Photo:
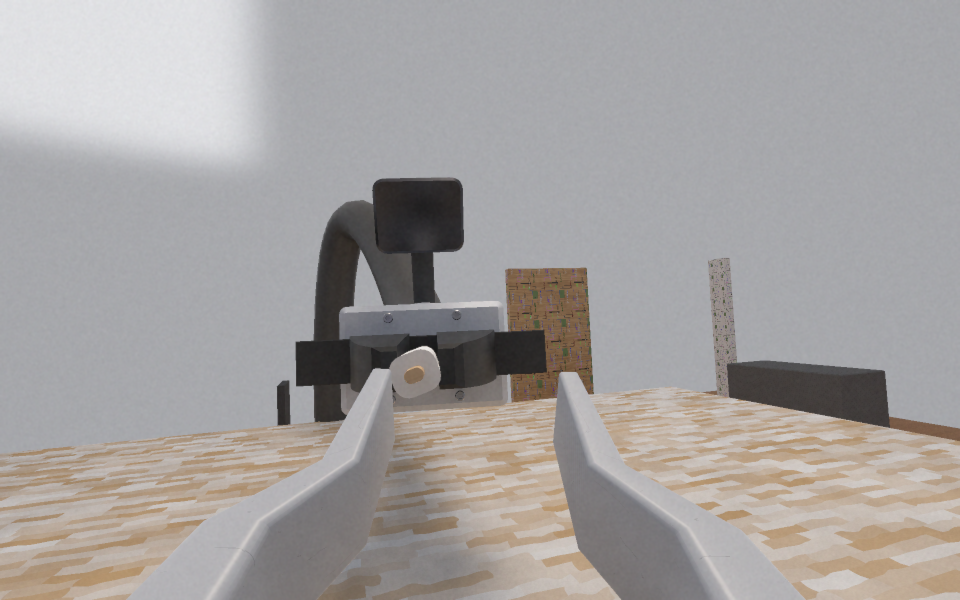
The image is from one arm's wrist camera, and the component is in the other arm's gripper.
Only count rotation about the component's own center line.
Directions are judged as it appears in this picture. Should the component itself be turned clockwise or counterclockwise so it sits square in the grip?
clockwise

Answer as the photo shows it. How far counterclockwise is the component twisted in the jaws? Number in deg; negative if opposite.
18.6
